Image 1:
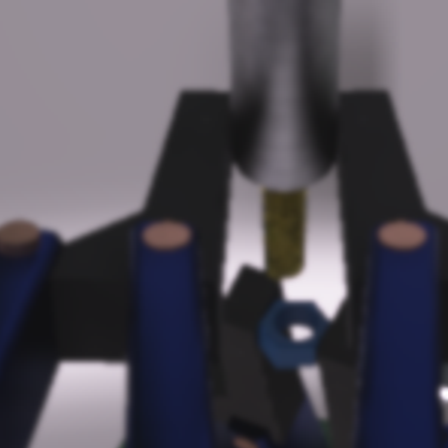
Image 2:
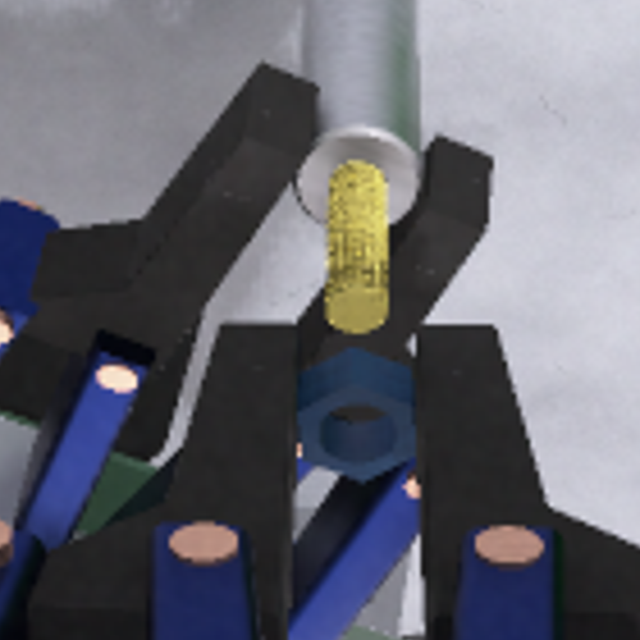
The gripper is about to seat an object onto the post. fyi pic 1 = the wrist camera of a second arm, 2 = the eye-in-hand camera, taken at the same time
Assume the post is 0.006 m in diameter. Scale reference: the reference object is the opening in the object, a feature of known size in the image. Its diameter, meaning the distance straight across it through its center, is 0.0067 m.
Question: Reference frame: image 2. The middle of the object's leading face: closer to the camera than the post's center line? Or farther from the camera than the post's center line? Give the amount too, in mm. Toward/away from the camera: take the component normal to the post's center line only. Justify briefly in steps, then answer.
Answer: Image 2: leading end at (357, 393), post at (356, 310)
Image 1: leading end at (295, 321), post at (284, 265)
Let g be the gap along the axis, d the offset away from image 2's camera, and s the offset to the right in image 2
s ≈ 0.2 mm
In image 2 it looks 7.1 mm out along the axis: 0.63 g + 0.78 d = 7.1
In image 1 it looks 1.7 mm across the axis (right is positive): -0.43 d - 0.9 s = 1.7
Solving: g = 16.7 mm, d = -4.4 mm
So: 4.4 mm closer
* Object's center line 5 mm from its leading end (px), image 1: (295, 343)
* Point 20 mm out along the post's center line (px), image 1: (284, 356)
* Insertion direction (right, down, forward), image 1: [0.00, -0.85, -0.53]
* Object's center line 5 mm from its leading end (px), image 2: (357, 433)
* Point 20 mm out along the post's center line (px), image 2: (355, 457)
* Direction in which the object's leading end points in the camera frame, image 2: [-0.04, -0.52, 0.85]
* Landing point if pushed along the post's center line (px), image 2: (358, 274)
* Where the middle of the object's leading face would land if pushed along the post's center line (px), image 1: (296, 245)
